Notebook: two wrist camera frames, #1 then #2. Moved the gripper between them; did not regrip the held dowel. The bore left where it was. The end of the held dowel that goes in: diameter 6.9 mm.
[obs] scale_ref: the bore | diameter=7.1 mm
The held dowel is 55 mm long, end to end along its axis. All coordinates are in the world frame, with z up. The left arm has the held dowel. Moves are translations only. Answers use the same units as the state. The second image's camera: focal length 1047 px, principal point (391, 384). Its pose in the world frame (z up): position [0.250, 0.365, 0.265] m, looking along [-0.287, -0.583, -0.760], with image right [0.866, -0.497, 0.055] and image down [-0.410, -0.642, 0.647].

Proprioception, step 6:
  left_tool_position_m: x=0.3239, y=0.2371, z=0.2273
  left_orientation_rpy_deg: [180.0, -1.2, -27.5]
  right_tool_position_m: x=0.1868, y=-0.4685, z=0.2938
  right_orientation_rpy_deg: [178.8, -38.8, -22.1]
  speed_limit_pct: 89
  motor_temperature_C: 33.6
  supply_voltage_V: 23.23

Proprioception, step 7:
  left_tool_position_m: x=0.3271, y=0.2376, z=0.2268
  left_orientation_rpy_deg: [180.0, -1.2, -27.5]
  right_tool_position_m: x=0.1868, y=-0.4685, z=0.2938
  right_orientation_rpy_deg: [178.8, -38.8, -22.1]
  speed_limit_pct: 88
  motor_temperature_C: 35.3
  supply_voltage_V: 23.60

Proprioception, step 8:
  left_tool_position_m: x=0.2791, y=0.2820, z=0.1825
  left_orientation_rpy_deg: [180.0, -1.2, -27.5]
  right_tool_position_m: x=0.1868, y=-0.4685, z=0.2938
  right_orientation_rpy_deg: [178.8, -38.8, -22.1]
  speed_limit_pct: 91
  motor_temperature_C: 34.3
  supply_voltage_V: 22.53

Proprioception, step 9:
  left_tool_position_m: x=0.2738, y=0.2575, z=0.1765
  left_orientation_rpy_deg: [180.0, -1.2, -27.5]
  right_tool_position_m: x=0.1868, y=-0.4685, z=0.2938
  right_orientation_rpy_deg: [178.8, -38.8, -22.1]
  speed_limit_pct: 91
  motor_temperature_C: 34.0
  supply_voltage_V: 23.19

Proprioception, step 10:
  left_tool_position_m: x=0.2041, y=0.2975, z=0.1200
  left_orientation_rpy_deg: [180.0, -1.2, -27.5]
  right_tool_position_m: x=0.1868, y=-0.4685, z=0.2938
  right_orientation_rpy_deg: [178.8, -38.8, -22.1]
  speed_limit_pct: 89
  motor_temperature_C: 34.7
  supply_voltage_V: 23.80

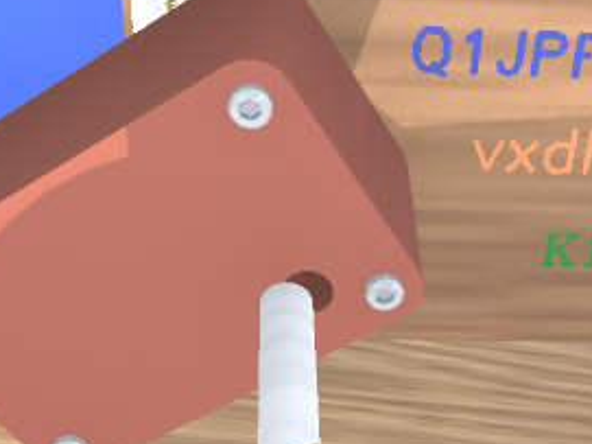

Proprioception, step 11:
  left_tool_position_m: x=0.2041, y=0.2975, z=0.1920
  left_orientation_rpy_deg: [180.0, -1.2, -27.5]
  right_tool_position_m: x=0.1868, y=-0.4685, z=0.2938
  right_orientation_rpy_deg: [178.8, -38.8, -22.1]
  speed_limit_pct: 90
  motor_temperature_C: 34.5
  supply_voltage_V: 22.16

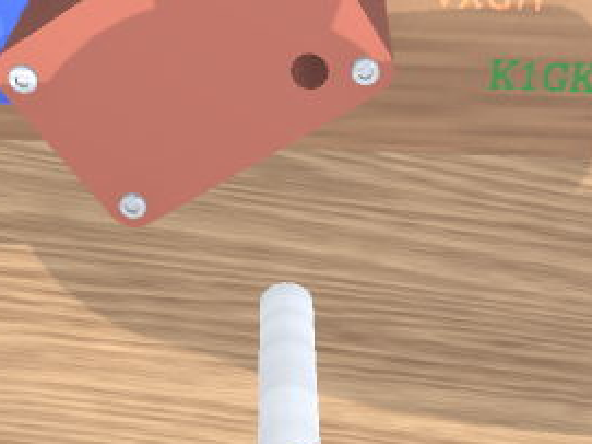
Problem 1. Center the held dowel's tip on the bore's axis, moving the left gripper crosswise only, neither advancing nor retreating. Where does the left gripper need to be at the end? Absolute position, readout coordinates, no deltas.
x=0.2054, y=0.2943, z=0.1920
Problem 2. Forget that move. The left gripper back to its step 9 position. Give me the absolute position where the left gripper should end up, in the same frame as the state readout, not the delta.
x=0.2738, y=0.2575, z=0.1765
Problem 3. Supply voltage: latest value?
22.16 V
